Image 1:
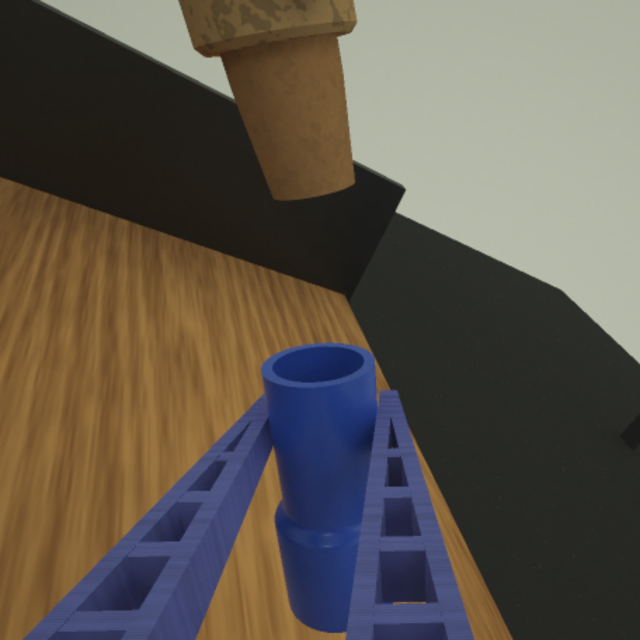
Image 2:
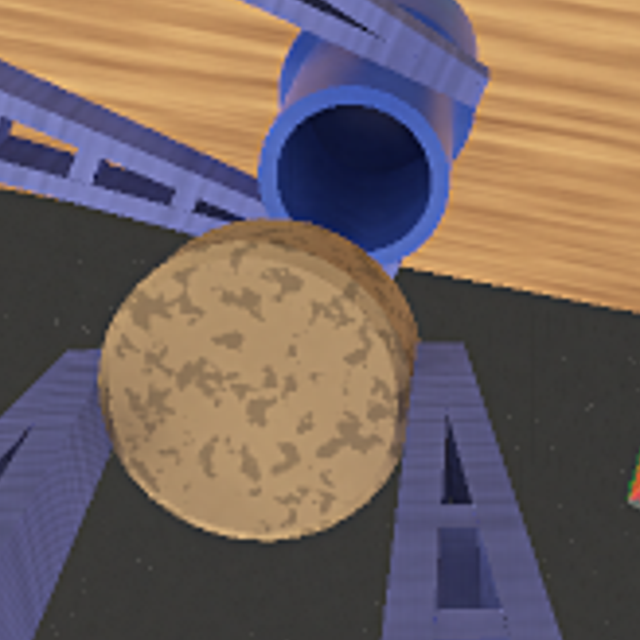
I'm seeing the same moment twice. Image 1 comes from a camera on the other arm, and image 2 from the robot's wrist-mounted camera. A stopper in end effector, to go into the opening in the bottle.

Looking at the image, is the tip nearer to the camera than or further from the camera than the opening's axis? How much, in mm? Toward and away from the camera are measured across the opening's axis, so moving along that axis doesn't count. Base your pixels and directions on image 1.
0.6 mm nearer
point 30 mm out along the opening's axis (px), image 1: [299, 189]
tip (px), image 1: [314, 189]
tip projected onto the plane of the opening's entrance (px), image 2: [343, 198]
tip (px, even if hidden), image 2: [312, 302]
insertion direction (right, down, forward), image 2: [-0.01, -0.45, 0.89]
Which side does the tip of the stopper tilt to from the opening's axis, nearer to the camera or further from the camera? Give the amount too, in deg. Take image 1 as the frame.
4 degrees further
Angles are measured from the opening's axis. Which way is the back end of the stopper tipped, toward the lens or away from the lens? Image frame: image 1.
Toward the lens
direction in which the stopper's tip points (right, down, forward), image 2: [0.01, -0.30, 0.95]
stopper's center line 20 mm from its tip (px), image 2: [277, 360]
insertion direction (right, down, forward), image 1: [0.01, 0.89, 0.46]
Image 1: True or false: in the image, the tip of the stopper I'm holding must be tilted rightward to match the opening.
False
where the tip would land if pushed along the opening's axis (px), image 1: [331, 363]
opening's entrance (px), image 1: [318, 363]
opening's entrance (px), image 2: [354, 180]
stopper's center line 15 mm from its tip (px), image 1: [287, 80]
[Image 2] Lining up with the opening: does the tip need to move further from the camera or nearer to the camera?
nearer
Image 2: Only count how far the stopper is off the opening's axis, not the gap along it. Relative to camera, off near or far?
Far
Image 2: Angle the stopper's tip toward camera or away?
toward
